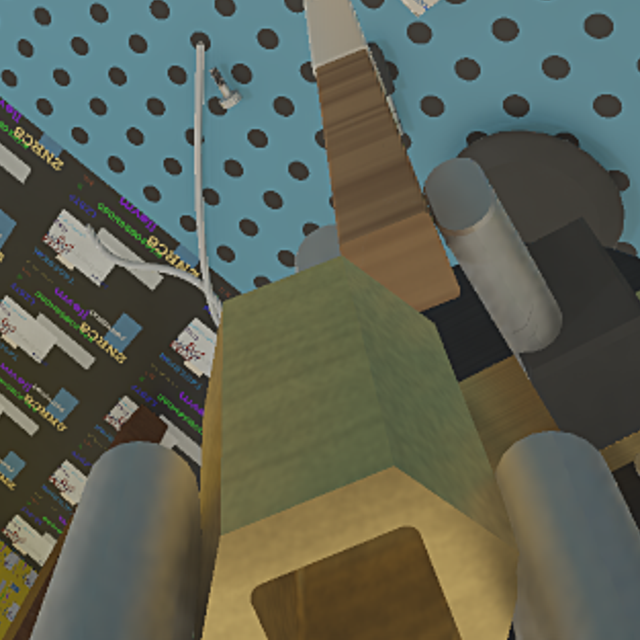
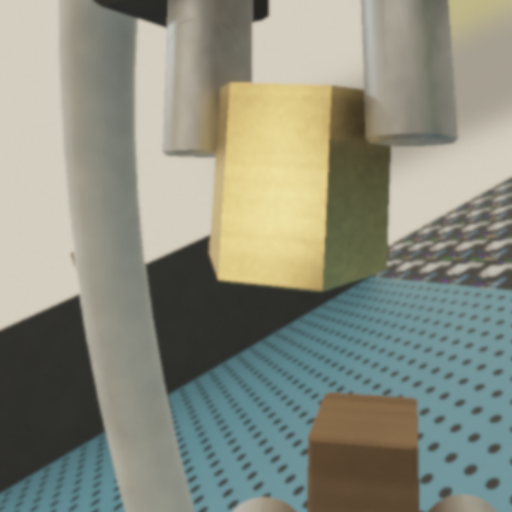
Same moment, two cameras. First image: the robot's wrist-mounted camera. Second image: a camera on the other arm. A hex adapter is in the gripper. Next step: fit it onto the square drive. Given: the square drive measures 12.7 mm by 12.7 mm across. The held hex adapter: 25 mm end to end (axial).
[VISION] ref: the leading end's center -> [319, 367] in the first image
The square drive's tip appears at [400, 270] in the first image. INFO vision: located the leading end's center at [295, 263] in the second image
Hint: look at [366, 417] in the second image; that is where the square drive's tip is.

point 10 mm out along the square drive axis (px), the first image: [414, 321]
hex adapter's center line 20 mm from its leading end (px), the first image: [349, 559]
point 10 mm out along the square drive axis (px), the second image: [365, 333]
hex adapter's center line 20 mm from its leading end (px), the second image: [301, 123]
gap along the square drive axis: 17.5 mm
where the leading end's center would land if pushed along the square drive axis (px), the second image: [293, 395]
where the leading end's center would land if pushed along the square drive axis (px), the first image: [312, 268]
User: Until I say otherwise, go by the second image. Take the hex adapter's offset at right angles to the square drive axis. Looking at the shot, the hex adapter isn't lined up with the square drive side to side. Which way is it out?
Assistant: Left
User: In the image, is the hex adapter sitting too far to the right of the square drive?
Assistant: No
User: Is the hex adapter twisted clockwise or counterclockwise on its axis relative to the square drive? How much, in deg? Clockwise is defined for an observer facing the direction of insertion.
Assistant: clockwise, 2°
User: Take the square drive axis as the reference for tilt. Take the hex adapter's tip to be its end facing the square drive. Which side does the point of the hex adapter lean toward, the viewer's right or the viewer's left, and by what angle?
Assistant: The viewer's left, 2°
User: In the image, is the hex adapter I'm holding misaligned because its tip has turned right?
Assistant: No
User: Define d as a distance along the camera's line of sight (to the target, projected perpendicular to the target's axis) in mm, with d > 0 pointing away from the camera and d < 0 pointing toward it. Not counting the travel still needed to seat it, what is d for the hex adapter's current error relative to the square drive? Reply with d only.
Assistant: 6.4
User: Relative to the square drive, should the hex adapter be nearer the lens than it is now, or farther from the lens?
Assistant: Nearer
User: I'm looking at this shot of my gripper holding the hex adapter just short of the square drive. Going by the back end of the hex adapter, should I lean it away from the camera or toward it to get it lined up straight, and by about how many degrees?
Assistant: Away from the camera, 4°
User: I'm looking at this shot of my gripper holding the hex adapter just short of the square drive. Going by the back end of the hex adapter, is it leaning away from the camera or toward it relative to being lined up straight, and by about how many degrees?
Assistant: Toward the camera, 4°
